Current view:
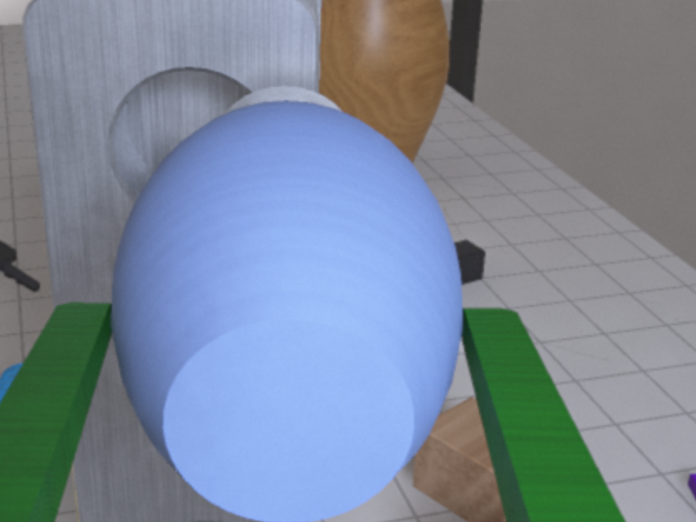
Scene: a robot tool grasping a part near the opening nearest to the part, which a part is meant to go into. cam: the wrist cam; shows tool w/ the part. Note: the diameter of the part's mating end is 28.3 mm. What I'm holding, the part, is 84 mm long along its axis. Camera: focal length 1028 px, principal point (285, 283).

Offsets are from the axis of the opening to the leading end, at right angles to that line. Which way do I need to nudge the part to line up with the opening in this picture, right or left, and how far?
Left, 17.1 mm
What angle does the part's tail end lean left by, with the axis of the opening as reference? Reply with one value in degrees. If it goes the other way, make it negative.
-1
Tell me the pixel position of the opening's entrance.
(192, 150)
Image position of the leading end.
(284, 157)
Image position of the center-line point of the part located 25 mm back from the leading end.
(285, 213)
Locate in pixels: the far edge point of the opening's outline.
(184, 222)
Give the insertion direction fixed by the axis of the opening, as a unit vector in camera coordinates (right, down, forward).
[0.01, -0.47, 0.88]
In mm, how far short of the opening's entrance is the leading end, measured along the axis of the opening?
2.7 mm
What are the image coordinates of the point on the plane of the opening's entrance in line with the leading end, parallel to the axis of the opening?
(284, 152)
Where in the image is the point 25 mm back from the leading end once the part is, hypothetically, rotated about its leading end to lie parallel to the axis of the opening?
(282, 211)
